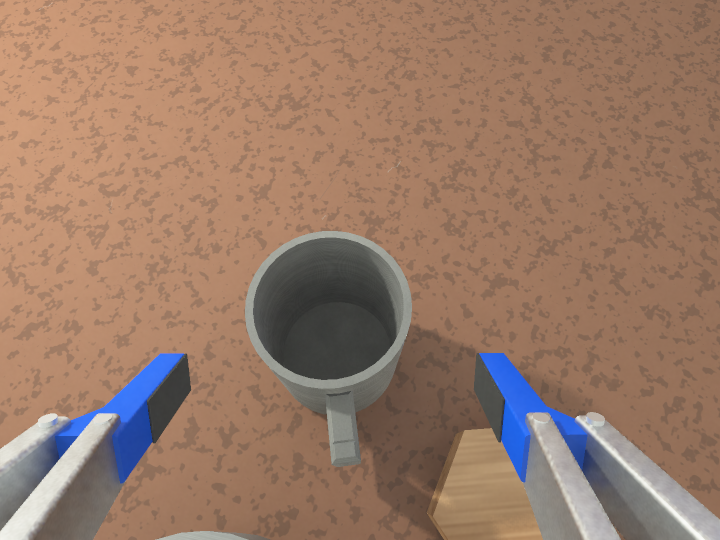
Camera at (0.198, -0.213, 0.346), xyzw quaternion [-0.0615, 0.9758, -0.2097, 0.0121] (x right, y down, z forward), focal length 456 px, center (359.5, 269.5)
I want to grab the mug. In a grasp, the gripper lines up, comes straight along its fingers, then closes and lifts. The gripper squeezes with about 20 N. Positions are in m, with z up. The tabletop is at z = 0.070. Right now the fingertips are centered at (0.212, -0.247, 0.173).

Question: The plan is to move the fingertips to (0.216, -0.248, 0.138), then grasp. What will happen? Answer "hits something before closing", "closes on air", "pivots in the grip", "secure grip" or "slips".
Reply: secure grip

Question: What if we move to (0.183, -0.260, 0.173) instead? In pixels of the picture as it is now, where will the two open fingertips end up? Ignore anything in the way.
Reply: (272, 348) and (551, 348)

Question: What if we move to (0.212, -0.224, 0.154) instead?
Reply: (189, 440) and (462, 439)

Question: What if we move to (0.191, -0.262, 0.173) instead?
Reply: (252, 342) and (530, 341)
